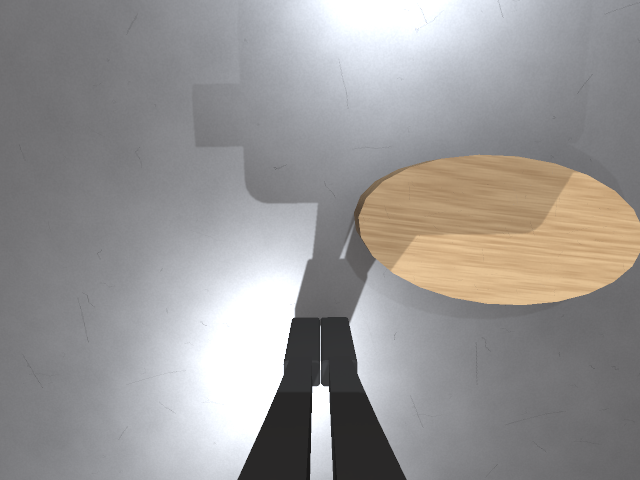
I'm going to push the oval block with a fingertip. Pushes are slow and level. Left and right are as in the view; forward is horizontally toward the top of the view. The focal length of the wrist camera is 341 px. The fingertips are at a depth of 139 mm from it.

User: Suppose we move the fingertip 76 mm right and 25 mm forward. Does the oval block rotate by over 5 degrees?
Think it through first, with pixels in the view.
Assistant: The push goes from (320, 327) to (511, 266).
In the view, it goes mostly right.
The center of mass is at (490, 229). Projected to the push's height, it's at (485, 228).
The push's line passes below the center of mass.
Pushing right, below the center of mass, turns it counterclockwise.
Answer: Yes
